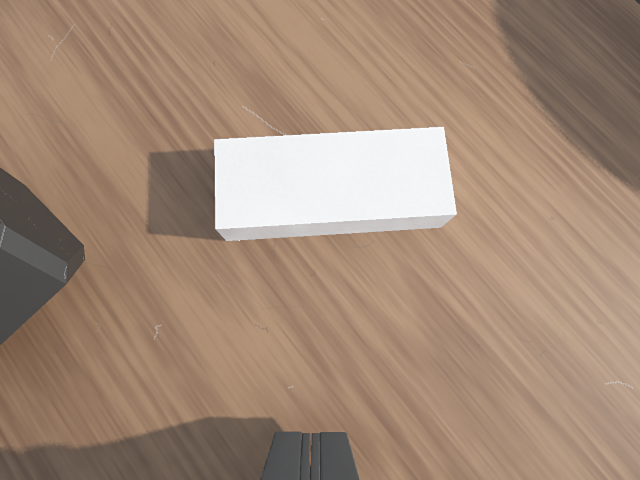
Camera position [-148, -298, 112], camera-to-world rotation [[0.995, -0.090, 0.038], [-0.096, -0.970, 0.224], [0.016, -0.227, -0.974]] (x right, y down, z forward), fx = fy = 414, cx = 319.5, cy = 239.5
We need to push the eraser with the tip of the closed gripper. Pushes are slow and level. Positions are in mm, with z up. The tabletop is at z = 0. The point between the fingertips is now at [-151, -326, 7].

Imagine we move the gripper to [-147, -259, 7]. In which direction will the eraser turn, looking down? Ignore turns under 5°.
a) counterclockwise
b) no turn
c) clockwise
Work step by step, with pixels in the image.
The push goes from [310, 459] to [301, 186].
In the image, it goes mostly up.
The center of mass is at [332, 185].
The push's line passes left of the center of mass.
Pushing up, left of the center of mass, turns it clockwise.
Answer: c

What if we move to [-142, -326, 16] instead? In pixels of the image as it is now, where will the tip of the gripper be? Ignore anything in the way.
[351, 467]

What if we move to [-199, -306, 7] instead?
[101, 389]
